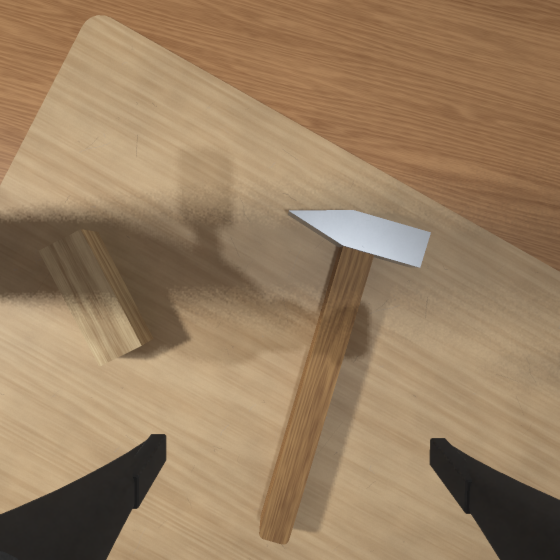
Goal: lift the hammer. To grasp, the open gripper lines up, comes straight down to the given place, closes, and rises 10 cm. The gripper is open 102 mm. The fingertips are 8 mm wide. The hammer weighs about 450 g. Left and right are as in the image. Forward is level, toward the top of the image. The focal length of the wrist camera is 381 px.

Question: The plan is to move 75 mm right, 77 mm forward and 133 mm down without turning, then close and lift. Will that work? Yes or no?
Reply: Yes

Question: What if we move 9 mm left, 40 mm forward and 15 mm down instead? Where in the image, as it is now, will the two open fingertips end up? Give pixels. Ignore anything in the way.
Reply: (154, 337) and (396, 341)

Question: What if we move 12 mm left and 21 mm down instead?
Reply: (154, 424) and (383, 427)

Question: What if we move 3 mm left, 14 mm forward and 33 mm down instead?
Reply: (180, 384) and (395, 387)

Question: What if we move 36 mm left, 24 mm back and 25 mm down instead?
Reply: (106, 471) and (328, 475)

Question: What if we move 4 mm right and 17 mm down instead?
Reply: (188, 428) and (424, 432)

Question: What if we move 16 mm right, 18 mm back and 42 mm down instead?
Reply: (224, 443) and (428, 446)

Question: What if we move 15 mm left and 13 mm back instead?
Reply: (130, 480) and (391, 484)

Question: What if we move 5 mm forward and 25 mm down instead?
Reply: (183, 409) and (408, 412)
